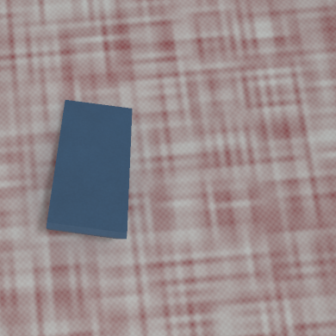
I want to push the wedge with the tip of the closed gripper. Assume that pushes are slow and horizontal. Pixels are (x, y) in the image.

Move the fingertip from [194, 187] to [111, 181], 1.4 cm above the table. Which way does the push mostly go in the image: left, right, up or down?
left

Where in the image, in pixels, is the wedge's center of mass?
[89, 183]

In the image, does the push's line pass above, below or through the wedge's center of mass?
Through it

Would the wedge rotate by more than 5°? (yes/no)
no
